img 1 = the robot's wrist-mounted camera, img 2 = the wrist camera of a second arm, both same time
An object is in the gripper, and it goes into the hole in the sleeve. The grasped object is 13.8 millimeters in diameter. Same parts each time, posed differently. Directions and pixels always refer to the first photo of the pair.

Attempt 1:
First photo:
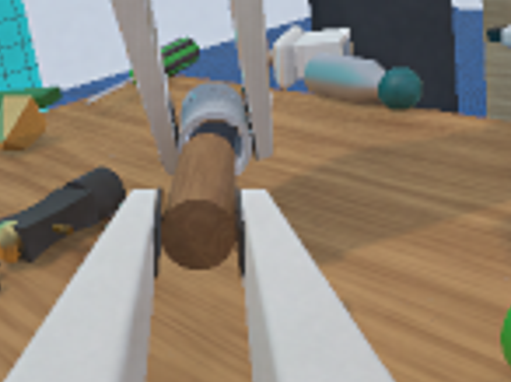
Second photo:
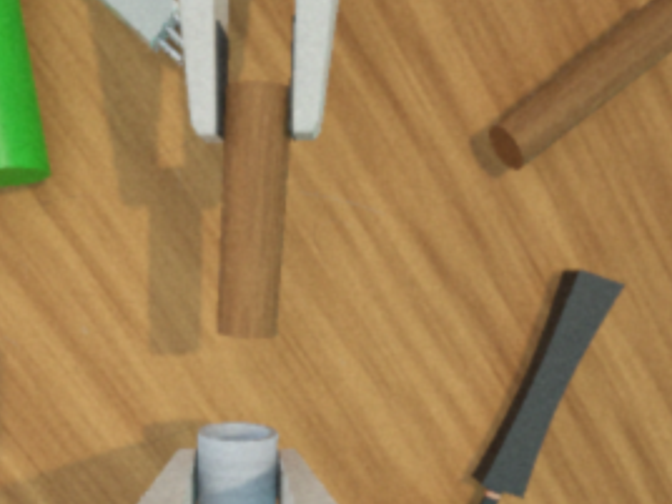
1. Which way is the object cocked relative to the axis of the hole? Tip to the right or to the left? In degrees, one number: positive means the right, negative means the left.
2
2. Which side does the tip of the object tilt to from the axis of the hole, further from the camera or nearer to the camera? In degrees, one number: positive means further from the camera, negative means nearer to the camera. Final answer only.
3
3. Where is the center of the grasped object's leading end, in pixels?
(207, 161)
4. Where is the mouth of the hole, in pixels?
(215, 147)

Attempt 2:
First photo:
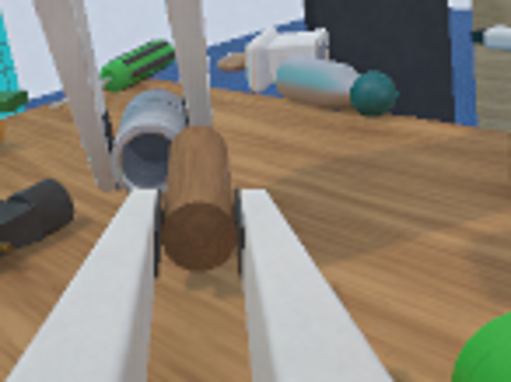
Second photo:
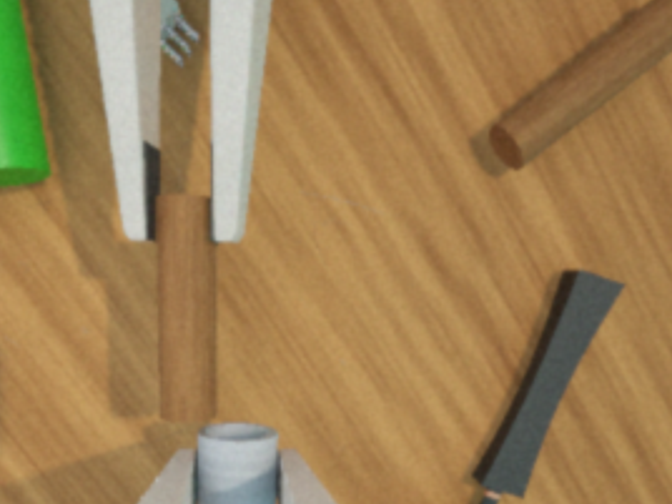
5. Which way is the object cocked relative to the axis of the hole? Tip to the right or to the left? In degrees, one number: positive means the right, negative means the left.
0
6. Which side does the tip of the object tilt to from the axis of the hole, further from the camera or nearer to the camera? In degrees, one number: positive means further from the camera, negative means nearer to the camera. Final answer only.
0
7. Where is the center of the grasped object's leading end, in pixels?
(198, 153)
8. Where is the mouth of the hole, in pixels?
(150, 162)

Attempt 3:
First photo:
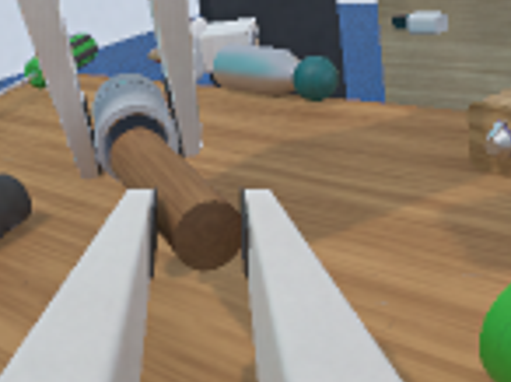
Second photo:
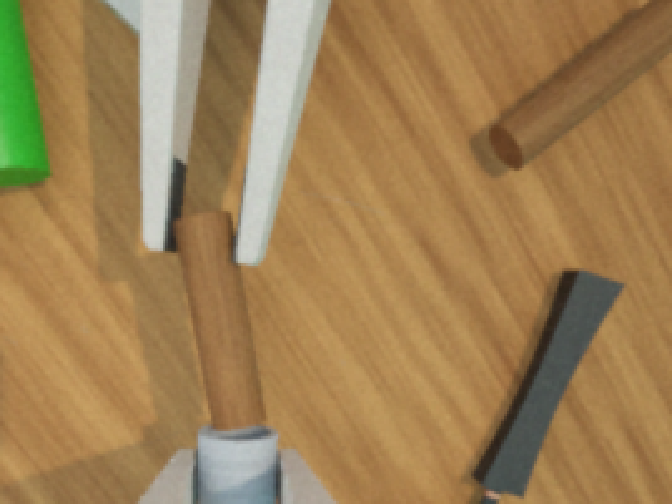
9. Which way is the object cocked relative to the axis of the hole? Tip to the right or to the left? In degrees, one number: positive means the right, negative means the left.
-11
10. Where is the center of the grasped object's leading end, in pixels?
(138, 156)
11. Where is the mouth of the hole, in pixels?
(137, 145)
